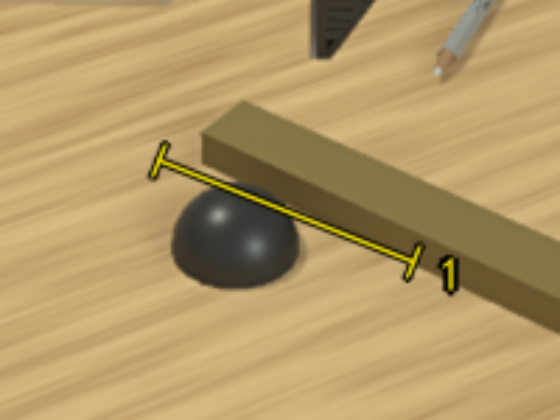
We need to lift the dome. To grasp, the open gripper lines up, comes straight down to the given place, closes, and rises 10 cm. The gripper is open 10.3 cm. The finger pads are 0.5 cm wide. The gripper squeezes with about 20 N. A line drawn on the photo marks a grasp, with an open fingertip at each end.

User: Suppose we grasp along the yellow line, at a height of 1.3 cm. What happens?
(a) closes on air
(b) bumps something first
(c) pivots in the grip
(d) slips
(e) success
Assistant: d
